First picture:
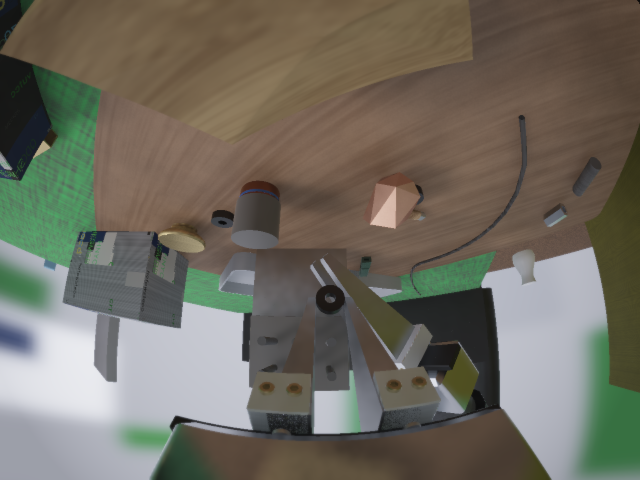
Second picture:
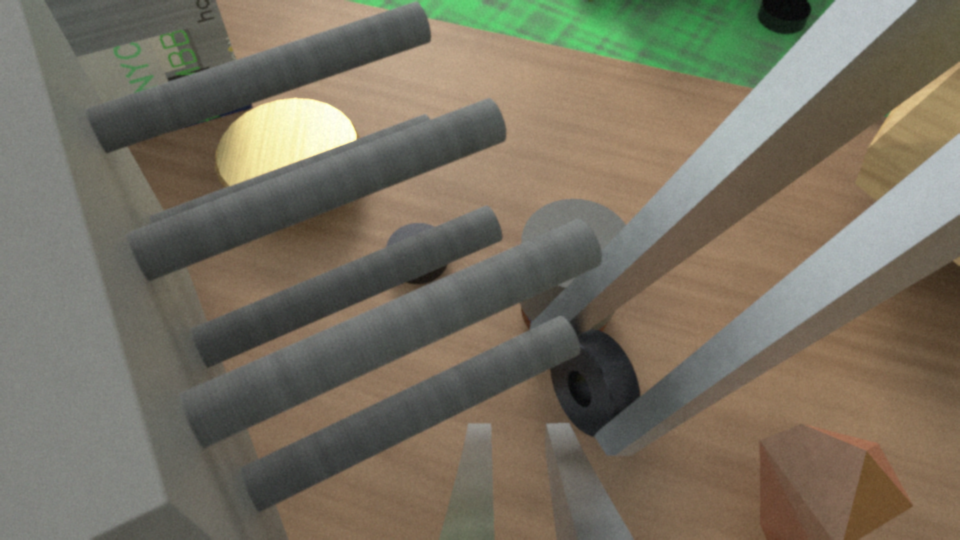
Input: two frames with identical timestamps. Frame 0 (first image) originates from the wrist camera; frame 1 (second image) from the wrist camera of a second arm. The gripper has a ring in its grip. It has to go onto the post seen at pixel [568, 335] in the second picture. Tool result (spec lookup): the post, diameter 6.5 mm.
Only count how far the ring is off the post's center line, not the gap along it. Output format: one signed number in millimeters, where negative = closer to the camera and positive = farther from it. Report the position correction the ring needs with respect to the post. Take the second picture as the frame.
-26.2
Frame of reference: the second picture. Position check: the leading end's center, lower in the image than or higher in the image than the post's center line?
Lower
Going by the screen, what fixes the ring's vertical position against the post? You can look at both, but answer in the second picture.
Bring it higher
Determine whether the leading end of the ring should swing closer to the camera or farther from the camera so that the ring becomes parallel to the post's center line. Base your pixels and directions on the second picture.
Farther
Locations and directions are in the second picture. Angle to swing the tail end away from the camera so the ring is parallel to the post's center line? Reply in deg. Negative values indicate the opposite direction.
-12
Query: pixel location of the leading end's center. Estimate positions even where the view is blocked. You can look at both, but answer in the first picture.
(330, 301)
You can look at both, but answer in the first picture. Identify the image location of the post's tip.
(331, 342)
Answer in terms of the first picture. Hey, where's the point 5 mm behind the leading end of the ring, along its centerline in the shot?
(330, 298)
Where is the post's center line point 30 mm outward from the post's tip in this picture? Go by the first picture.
(334, 342)
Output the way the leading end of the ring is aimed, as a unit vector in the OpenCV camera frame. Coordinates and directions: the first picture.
[0.01, 0.58, 0.82]
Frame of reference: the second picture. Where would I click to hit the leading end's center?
(579, 388)
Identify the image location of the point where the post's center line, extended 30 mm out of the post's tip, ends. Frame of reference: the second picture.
(726, 258)
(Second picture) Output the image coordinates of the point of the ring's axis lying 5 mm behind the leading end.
(600, 380)
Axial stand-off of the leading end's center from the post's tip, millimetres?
6.1 mm
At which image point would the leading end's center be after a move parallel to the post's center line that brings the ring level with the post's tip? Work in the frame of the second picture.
(550, 403)
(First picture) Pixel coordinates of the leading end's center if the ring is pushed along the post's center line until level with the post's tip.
(329, 302)
